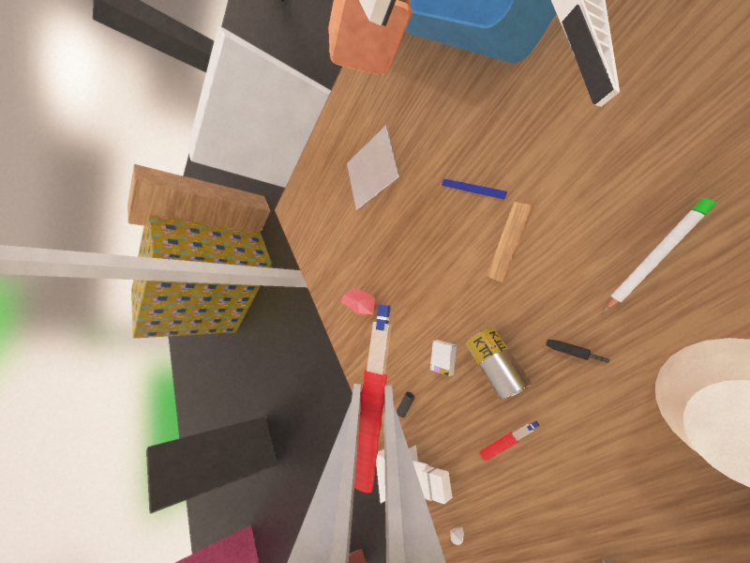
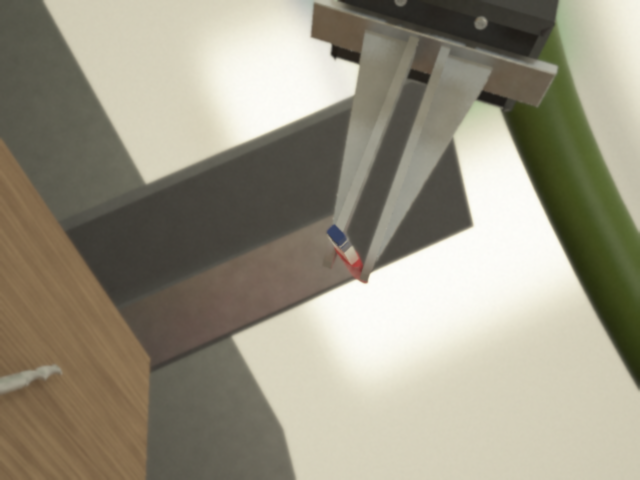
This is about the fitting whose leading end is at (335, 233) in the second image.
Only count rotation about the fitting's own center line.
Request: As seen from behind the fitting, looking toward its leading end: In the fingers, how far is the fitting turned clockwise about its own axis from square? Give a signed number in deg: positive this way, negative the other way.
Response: -28
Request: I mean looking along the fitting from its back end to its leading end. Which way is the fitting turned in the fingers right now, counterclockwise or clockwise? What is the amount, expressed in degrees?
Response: Counterclockwise, 28°
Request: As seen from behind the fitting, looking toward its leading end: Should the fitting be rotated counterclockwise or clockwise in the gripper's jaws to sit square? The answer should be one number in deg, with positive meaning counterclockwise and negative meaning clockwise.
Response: -28
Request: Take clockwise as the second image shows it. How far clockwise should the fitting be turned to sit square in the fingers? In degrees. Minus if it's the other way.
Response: -28
